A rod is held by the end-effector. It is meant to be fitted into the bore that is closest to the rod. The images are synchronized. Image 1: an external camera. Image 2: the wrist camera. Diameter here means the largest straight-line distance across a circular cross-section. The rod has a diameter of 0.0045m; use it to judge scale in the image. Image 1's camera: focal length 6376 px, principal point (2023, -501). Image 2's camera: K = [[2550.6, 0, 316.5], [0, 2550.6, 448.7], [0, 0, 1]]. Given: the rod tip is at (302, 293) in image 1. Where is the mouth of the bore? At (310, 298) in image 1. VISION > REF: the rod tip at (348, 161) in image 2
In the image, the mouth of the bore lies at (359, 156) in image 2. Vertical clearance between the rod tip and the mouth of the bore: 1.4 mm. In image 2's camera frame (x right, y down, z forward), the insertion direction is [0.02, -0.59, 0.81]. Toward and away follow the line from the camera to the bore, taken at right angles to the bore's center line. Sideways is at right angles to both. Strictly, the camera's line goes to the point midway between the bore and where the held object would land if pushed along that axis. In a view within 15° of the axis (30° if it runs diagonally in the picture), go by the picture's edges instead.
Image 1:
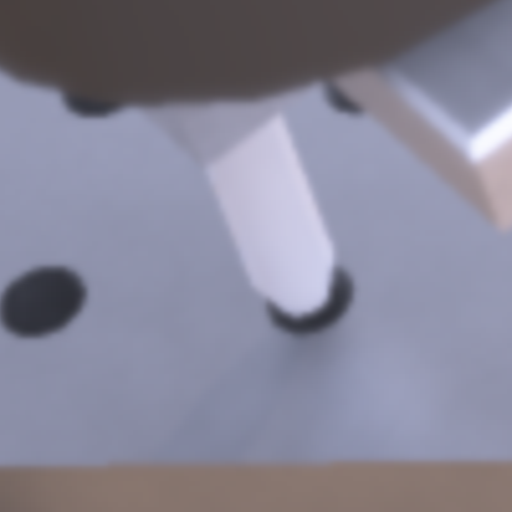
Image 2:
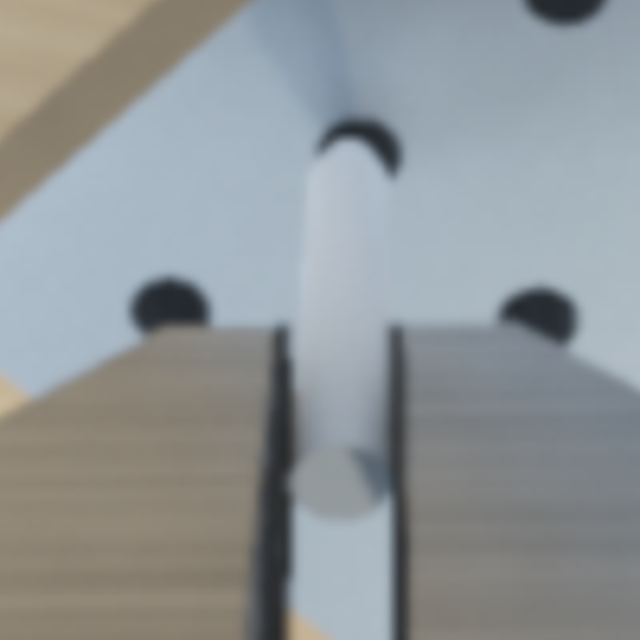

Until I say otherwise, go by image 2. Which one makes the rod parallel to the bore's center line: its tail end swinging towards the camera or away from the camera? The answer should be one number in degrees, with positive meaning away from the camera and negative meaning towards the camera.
-1
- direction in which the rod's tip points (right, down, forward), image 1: [0.03, 0.68, 0.73]
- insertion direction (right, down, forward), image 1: [0.05, 0.68, 0.74]
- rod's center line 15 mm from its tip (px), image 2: (344, 318)
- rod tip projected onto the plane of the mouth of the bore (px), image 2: (348, 148)
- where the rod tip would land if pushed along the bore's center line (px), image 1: (309, 309)
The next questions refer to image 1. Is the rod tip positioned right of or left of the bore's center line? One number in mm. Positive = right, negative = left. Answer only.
-0.3
